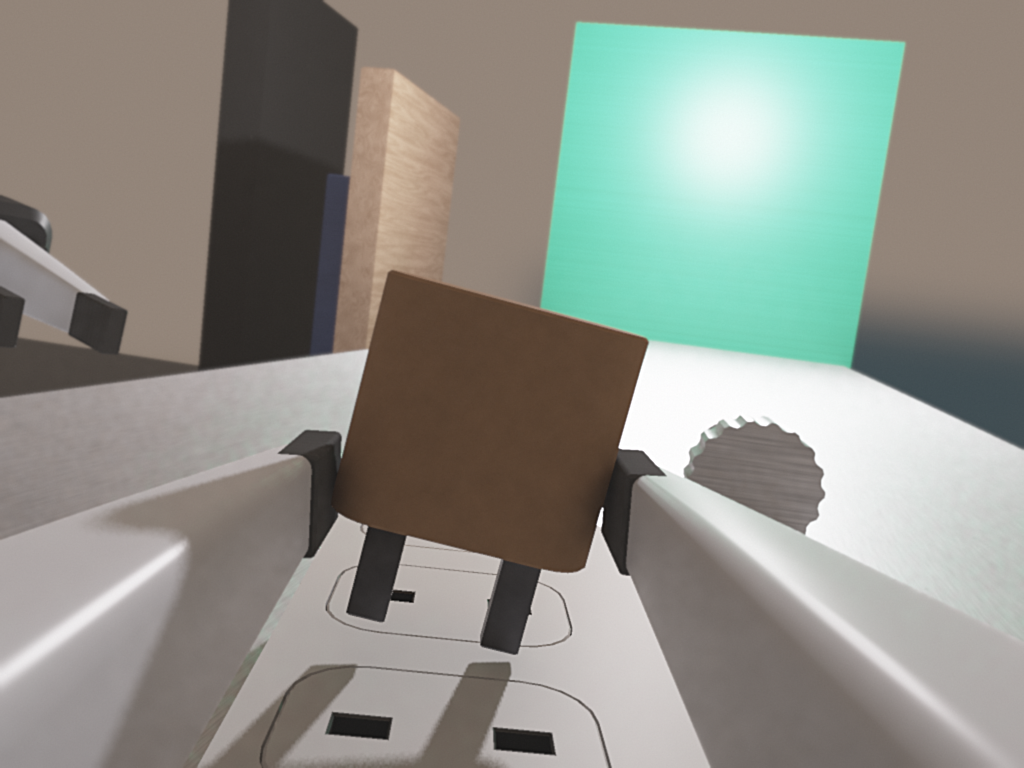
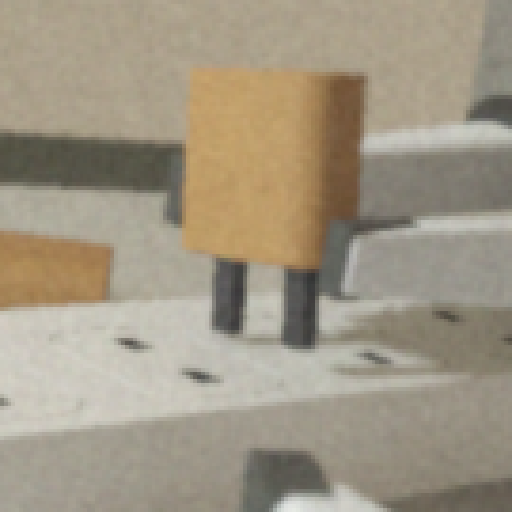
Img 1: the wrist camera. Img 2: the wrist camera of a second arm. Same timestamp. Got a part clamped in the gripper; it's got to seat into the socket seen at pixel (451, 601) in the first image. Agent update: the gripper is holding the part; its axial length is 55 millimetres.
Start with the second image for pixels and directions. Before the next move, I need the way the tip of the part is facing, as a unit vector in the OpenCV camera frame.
[-0.04, 0.99, 0.16]

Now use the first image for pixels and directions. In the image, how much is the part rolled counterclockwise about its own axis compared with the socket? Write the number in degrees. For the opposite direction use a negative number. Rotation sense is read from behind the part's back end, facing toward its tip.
-1

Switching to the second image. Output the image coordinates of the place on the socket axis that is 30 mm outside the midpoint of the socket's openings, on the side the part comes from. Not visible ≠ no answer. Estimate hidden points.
(185, 211)

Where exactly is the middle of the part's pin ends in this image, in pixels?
(261, 340)

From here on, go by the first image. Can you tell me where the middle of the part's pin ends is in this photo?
(432, 631)

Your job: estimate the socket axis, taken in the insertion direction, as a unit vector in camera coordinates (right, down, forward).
[-0.12, 0.99, 0.12]

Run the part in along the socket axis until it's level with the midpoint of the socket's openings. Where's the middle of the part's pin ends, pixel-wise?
(430, 650)

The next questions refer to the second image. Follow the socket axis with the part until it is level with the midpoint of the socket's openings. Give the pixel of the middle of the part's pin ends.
(259, 355)

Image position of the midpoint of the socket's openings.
(165, 359)

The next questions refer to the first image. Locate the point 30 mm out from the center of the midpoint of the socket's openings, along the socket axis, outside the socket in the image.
(469, 444)

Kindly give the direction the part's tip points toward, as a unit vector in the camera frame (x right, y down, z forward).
[-0.26, 0.96, 0.11]

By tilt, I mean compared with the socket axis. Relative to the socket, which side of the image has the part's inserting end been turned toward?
Left

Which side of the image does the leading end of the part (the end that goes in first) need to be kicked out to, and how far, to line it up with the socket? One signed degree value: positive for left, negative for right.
-8°

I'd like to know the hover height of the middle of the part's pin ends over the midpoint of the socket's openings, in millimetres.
3 mm

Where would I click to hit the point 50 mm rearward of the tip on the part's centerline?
(512, 332)

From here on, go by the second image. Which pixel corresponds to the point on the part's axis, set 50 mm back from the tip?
(275, 94)

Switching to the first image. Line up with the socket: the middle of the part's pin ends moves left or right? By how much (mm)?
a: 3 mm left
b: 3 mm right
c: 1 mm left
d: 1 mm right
b

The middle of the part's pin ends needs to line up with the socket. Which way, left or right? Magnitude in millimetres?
right, 3 mm

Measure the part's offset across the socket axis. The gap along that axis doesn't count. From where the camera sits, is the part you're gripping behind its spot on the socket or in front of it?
In front

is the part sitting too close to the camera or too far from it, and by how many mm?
too close to the camera, 23 mm

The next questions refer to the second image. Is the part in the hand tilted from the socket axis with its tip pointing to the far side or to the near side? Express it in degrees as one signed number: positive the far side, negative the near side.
-6

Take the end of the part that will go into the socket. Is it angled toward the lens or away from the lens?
Toward the lens

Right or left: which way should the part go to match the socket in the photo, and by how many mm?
Left, 19 mm

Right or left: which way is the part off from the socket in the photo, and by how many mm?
Right, 19 mm
